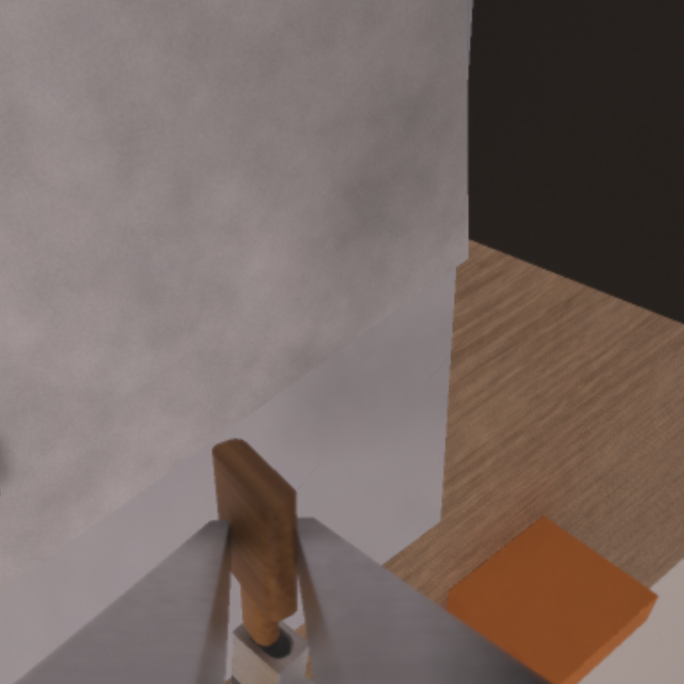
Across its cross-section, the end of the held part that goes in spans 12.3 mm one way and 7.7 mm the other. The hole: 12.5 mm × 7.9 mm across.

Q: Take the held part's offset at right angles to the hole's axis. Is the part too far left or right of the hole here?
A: left
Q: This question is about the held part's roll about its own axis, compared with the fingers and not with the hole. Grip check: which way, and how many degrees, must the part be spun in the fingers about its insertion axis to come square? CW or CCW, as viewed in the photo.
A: CW 29°
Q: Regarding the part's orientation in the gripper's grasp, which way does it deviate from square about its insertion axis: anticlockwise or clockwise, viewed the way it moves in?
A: Anticlockwise
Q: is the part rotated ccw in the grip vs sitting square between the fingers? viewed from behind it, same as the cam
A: yes
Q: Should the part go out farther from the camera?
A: No
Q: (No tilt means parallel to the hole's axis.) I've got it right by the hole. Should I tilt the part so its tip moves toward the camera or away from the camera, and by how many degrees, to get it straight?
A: Tip away from the camera, 2°
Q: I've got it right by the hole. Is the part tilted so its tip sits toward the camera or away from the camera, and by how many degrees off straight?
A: Tip toward the camera, 2°
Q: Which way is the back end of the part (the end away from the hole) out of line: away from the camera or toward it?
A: Away from the camera
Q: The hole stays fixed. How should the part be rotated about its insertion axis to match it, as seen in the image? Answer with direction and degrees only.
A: counterclockwise 16 degrees
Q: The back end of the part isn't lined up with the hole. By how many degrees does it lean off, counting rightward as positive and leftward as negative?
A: -5°
